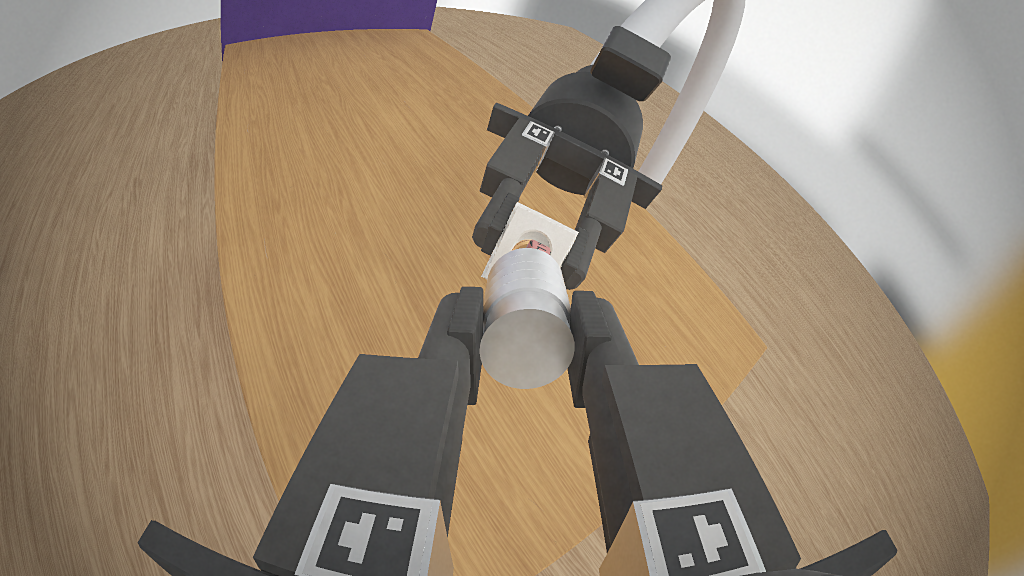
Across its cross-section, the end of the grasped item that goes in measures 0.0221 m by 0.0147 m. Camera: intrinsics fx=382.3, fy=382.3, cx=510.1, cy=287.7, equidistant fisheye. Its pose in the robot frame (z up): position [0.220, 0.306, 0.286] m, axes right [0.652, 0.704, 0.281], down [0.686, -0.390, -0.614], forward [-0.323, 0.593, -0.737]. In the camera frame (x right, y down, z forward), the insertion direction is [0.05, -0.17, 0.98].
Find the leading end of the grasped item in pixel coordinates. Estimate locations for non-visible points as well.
[523, 260]

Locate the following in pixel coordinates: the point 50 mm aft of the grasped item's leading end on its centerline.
[525, 316]

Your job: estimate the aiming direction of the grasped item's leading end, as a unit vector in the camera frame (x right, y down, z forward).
[0.02, -0.42, 0.91]

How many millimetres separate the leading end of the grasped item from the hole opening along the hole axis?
Unclear when looking along the axis: probably 3 to 22 mm. A side view would help.

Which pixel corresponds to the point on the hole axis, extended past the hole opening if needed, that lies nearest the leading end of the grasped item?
[529, 258]

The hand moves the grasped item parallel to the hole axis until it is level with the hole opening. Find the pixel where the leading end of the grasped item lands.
[524, 257]

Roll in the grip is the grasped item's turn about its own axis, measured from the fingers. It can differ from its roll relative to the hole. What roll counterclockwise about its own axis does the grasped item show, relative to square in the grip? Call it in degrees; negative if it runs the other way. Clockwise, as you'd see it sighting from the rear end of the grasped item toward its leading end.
-25

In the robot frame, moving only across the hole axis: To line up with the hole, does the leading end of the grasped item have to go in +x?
Yes

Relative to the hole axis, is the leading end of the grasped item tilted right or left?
Left

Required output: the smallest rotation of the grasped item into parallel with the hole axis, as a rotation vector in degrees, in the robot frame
[-9, -11, -6]

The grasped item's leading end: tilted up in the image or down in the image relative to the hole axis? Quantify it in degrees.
Up, 15 degrees

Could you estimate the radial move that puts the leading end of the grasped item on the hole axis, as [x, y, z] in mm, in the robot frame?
[1.1, 1.9, 1.4]

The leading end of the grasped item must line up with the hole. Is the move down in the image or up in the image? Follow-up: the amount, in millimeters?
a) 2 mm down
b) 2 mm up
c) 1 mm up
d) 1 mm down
c
